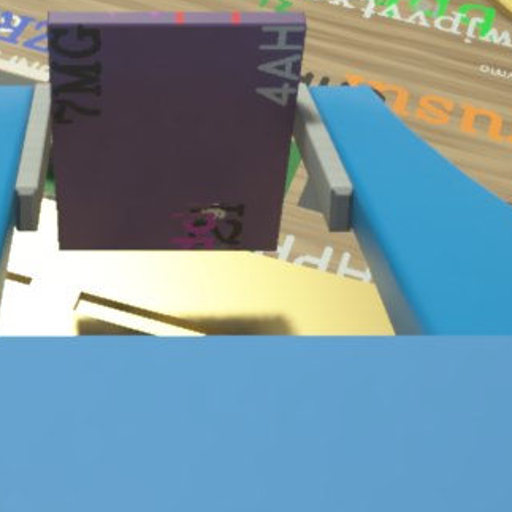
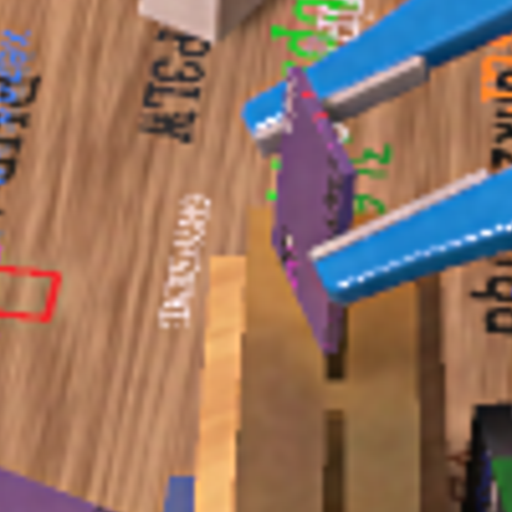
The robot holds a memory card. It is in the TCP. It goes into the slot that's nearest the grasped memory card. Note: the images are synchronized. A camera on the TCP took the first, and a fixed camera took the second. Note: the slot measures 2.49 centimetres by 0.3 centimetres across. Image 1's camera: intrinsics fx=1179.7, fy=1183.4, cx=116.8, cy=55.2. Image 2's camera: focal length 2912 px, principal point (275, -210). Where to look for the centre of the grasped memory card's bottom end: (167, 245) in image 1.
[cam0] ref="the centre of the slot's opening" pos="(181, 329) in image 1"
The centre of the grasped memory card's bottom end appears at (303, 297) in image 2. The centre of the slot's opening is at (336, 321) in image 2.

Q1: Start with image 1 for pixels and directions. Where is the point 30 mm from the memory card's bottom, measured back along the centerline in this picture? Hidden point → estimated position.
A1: (175, 34)
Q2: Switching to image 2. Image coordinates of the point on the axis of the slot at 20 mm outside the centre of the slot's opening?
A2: (346, 213)
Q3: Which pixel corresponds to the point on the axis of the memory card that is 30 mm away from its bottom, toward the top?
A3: (320, 129)
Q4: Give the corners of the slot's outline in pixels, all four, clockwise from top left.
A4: (327, 263), (347, 264), (346, 382), (325, 381)
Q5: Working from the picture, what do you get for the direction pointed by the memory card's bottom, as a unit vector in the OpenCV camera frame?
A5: [-0.07, 0.85, 0.52]
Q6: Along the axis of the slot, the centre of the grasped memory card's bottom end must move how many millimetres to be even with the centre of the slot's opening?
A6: 7 mm
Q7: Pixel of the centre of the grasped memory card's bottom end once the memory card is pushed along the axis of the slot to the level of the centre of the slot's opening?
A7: (300, 335)
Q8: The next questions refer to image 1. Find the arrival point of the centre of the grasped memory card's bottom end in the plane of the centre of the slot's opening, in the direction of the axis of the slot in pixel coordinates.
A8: (165, 287)
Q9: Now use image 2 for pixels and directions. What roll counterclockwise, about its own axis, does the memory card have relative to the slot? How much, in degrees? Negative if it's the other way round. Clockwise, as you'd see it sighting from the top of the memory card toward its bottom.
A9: 19
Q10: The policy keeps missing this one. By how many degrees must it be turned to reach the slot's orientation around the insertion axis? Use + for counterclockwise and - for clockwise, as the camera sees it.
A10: -19°
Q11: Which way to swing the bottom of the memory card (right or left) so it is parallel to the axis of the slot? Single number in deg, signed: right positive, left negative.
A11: 1
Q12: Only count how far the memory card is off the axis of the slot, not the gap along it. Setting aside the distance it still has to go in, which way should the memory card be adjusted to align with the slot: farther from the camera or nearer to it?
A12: Farther
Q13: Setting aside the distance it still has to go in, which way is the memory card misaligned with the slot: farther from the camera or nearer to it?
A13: Nearer
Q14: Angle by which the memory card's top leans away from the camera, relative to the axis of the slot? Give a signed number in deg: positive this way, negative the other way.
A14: 0
